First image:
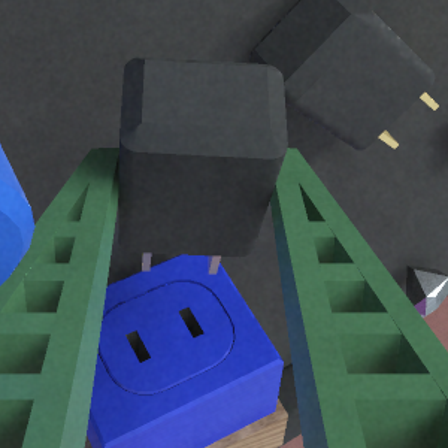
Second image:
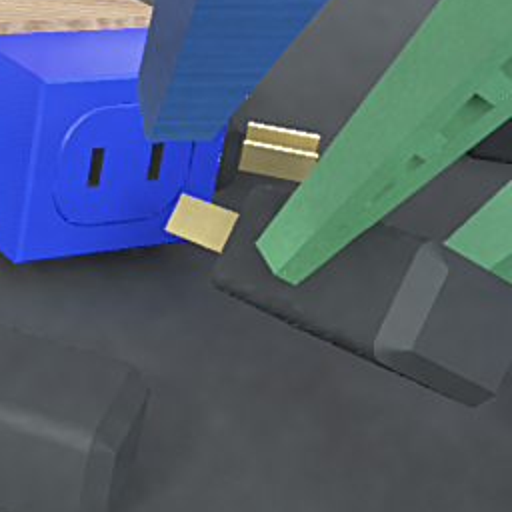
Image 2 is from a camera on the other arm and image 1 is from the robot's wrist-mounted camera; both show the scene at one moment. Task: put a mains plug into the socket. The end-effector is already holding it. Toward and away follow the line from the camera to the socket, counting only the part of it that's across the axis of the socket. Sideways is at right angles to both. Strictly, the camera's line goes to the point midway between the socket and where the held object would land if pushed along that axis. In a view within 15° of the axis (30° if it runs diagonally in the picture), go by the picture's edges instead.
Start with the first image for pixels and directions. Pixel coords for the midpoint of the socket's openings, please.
(164, 334)
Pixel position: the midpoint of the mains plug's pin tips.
(179, 258)
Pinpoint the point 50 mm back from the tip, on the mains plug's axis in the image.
(204, 105)
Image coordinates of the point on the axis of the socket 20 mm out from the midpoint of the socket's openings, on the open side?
(162, 283)
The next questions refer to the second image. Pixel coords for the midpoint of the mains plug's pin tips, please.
(203, 227)
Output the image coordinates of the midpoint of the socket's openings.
(125, 164)
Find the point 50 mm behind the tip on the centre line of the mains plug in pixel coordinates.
(455, 326)
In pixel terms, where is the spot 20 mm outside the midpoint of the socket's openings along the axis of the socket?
(194, 210)
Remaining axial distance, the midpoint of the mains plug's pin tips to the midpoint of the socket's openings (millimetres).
27.0 mm
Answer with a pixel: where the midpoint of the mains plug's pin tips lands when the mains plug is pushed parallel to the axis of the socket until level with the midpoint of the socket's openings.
(109, 163)
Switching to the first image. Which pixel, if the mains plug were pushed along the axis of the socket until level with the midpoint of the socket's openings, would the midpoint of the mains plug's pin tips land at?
(181, 329)
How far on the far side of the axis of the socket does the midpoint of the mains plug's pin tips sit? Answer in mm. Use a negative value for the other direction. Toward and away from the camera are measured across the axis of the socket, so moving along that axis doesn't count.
1.0
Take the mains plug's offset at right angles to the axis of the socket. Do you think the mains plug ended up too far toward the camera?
No
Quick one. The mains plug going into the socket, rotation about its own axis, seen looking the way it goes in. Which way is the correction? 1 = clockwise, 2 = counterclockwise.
2
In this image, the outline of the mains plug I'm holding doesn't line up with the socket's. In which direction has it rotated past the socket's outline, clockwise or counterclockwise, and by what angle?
Clockwise, 27°.
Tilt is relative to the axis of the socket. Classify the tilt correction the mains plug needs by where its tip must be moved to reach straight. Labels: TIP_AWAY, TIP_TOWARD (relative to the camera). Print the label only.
TIP_TOWARD
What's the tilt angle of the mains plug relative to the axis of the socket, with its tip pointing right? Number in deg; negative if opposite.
-4
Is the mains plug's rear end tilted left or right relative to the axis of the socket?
right
